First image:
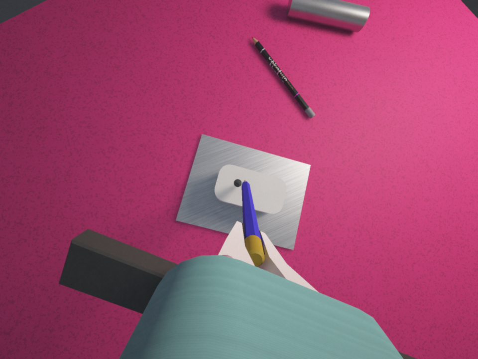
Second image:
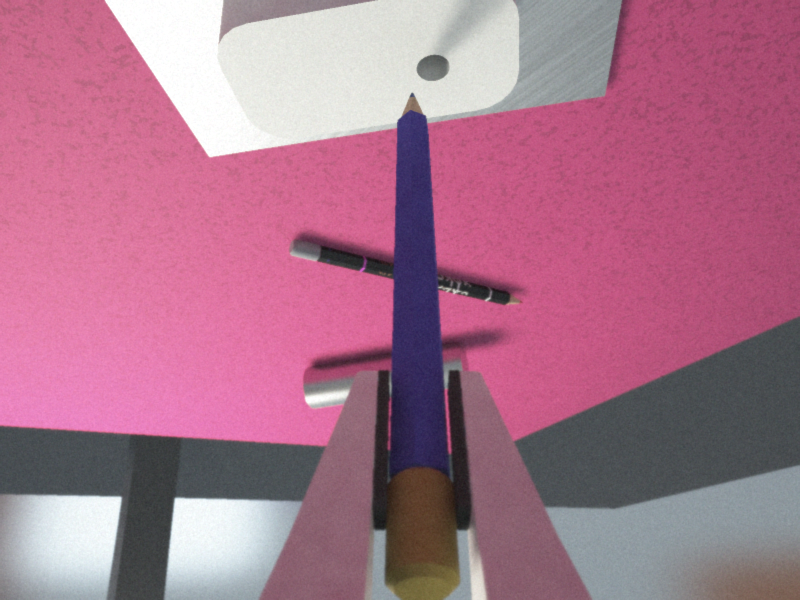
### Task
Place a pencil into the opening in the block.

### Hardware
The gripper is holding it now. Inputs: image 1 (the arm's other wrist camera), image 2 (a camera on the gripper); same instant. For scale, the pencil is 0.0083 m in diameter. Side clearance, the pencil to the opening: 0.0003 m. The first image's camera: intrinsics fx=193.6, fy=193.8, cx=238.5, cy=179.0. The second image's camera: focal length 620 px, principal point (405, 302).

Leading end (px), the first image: (244, 180)
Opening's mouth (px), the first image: (237, 183)
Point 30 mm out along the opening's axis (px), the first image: (241, 179)
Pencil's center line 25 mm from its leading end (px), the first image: (245, 186)
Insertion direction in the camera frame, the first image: [-0.11, 0.14, 0.98]
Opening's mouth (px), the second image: (433, 68)
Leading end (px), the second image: (412, 93)
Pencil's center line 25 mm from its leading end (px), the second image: (413, 135)
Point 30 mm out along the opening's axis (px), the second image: (442, 156)
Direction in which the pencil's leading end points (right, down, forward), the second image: [0.00, -0.65, 0.76]
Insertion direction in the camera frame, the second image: [-0.06, -0.89, 0.45]
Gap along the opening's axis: 0.34 cm
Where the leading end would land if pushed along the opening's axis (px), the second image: (411, 84)
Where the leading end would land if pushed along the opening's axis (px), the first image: (244, 180)

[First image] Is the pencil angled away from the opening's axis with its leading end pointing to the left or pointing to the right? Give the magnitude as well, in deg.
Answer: 6° right

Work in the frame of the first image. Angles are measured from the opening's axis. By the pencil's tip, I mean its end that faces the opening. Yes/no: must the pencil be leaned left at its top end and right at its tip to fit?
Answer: no

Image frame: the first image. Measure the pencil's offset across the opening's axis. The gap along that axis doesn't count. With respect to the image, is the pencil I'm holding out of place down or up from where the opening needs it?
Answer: up

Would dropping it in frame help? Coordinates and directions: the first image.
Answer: Yes

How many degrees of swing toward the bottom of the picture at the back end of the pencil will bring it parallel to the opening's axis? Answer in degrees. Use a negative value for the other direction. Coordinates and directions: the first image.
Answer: -22

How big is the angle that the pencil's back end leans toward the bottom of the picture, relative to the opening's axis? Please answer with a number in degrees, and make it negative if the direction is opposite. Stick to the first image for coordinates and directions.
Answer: 22
